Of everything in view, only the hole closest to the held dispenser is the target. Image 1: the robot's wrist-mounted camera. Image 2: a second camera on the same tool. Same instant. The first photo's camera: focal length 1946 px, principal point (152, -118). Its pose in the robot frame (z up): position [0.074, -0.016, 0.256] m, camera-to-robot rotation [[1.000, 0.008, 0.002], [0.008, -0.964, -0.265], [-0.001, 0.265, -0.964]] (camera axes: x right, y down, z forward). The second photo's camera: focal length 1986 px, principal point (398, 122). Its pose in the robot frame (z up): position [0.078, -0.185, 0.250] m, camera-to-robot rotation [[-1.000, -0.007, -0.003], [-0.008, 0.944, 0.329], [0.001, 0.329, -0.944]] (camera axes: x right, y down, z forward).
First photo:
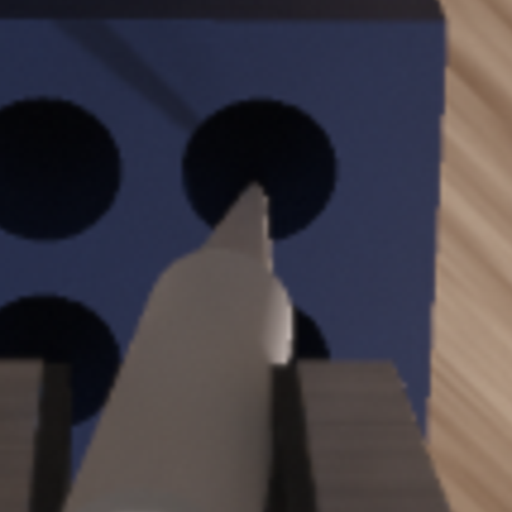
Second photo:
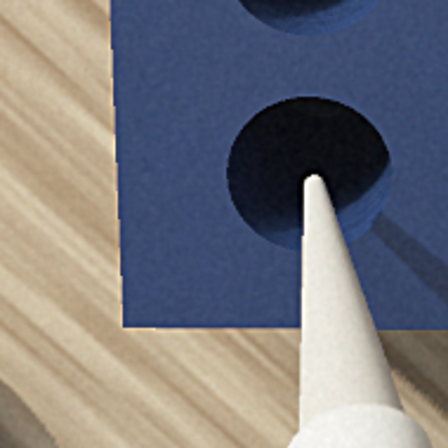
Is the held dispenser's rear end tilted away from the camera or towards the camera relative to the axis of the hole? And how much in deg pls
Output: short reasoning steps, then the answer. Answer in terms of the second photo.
Tip at (314, 183)
30 mm back along its center line: (340, 350)
If it were straight, that would be at (301, 300)
The difference has a component of 48.6 px away from the camera
At about 9.79 px/mm, that's 48.6 / 9.79 = 5.0 mm
Its rear end leans asin(5.0 / 30) = 10° that way, so its tip points towards the camera
So: 10° away
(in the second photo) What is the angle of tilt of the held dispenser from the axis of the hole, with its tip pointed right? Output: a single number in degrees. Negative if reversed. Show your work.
Tip at (314, 183)
30 mm back along its center line: (340, 350)
If it were straight, that would be at (301, 300)
The difference has a component of 45.0 px right
At about 10.75 px/mm, that's 45.0 / 10.75 = 4.2 mm
Its rear end leans asin(4.2 / 30) = 8° that way, so its tip points left
So: -8
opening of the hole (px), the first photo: (259, 171)
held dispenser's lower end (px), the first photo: (254, 193)
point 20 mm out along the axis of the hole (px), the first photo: (268, 248)
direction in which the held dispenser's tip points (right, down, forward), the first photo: [0.12, -0.08, 0.99]
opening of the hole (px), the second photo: (309, 175)
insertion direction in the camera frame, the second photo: [0.00, -0.33, 0.94]
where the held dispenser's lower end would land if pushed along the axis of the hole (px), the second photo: (315, 169)
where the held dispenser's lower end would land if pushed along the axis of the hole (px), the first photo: (252, 177)
